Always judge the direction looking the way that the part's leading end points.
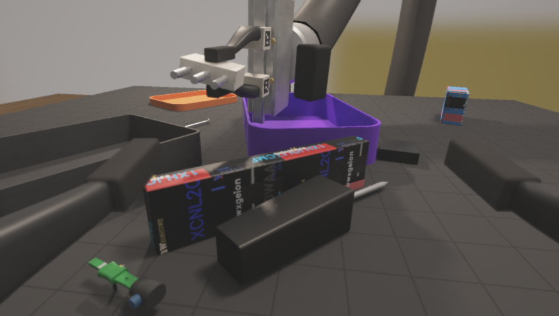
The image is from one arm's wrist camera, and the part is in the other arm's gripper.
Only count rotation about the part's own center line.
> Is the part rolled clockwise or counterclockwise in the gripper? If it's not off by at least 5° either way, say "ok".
Counterclockwise
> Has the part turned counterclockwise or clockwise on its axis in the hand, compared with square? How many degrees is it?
10° counterclockwise
